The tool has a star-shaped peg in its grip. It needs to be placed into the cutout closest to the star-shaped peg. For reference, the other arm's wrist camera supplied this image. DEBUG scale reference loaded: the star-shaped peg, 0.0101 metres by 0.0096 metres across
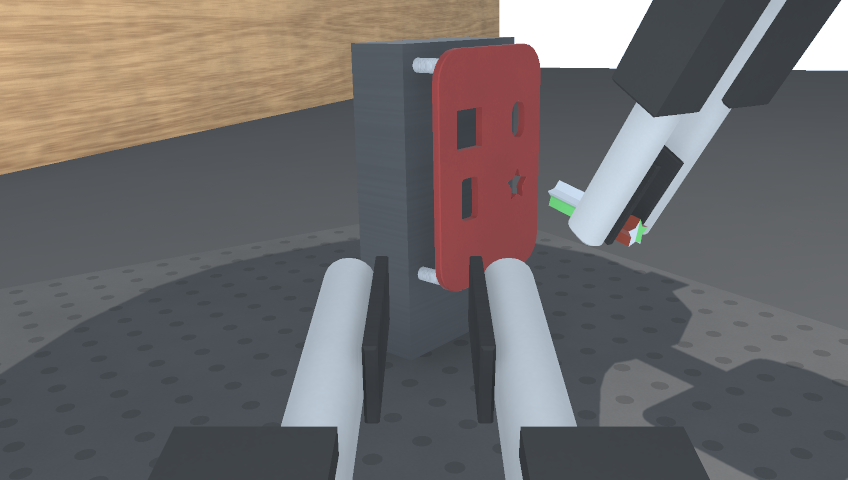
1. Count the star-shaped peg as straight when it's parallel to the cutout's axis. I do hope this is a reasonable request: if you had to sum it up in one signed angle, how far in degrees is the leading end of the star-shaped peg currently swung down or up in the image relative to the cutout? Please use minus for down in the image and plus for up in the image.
+14°
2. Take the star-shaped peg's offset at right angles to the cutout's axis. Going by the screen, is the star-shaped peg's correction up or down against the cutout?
The correction is up on the screen.
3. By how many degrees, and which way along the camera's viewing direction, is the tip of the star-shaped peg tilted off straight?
9° away from the camera
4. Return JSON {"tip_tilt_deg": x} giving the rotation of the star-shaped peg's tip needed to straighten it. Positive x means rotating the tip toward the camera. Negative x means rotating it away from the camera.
{"tip_tilt_deg": 9}
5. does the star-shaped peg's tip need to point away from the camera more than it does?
no
